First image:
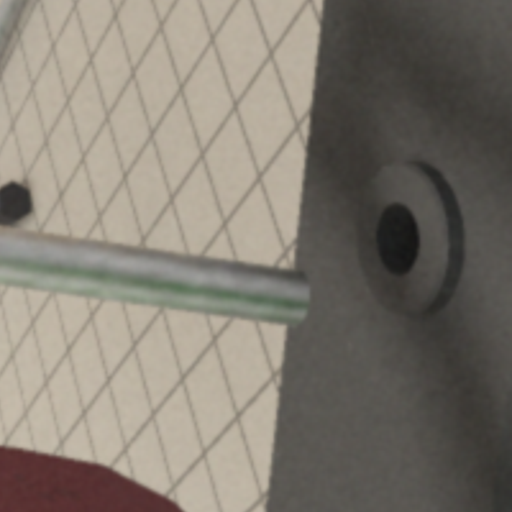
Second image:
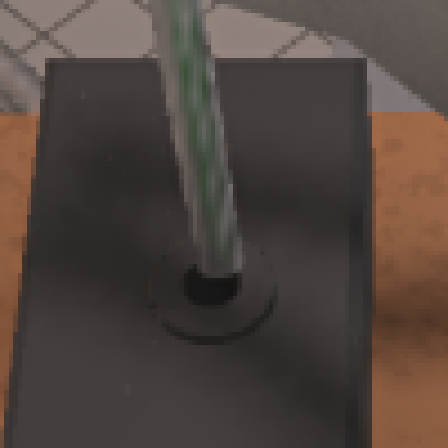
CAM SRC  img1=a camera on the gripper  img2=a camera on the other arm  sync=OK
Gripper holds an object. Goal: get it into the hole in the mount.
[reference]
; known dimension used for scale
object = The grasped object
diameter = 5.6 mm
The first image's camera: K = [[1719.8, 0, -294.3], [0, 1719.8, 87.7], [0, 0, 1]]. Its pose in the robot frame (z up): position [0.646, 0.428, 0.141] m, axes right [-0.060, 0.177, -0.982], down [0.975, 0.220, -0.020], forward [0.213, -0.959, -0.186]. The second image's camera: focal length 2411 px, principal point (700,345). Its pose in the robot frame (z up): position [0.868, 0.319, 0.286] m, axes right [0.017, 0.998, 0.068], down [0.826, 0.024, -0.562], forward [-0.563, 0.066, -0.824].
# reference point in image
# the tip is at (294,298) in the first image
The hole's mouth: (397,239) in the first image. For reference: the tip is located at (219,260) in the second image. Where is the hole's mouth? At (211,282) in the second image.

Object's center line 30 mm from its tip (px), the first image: (7,256)
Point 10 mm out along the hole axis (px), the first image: (306,238)
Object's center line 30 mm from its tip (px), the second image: (187,70)
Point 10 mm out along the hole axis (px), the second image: (203,234)
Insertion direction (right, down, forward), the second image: [-0.07, 0.56, 0.82]
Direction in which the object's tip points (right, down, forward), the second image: [-0.03, 0.66, 0.75]
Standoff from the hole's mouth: 11.9 mm
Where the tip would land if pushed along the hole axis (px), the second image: (229,318)
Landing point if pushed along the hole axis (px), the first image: (404,297)
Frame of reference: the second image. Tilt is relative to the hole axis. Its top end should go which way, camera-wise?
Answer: Toward the camera.
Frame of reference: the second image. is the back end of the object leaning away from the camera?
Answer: yes
